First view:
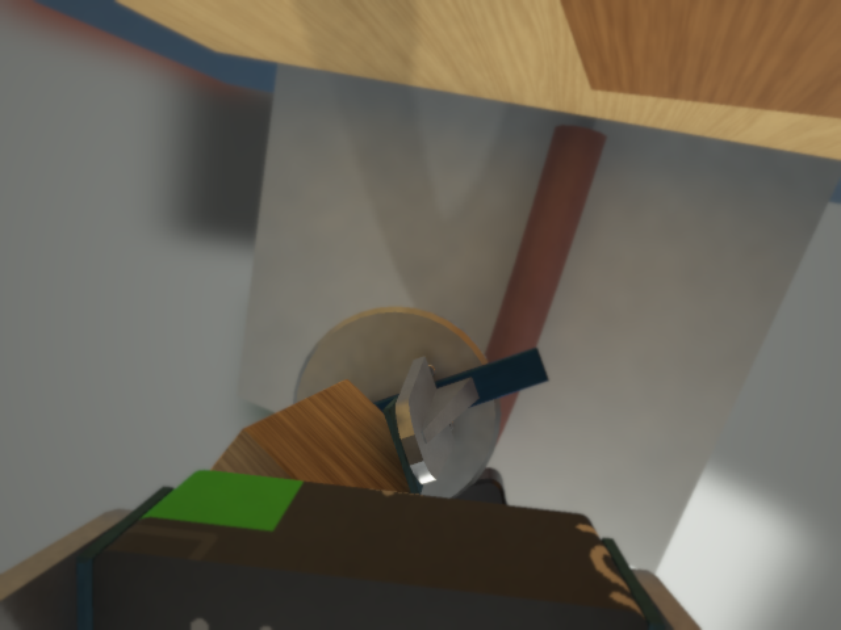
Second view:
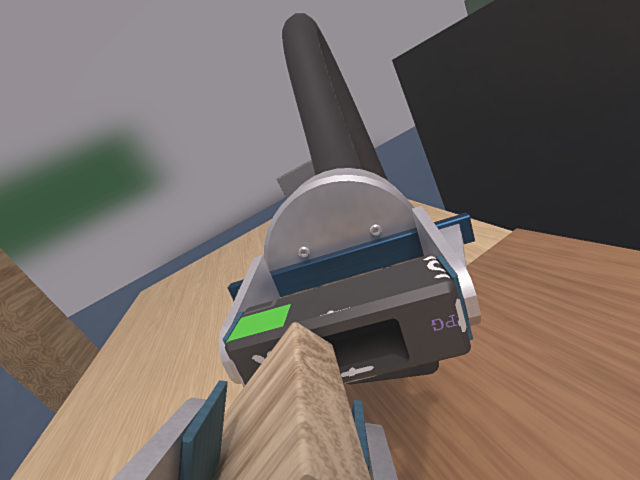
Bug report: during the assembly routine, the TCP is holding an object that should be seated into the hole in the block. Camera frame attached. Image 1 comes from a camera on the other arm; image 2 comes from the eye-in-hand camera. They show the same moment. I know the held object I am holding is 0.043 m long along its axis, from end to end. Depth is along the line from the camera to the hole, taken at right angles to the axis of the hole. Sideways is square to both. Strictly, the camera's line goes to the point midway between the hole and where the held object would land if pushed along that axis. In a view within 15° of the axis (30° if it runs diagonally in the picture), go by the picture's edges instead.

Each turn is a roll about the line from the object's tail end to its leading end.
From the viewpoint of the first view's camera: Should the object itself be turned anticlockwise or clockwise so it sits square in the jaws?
clockwise
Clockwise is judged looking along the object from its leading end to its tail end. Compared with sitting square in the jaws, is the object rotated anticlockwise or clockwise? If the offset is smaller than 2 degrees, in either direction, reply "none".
anticlockwise
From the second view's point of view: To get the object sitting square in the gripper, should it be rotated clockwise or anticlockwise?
anticlockwise
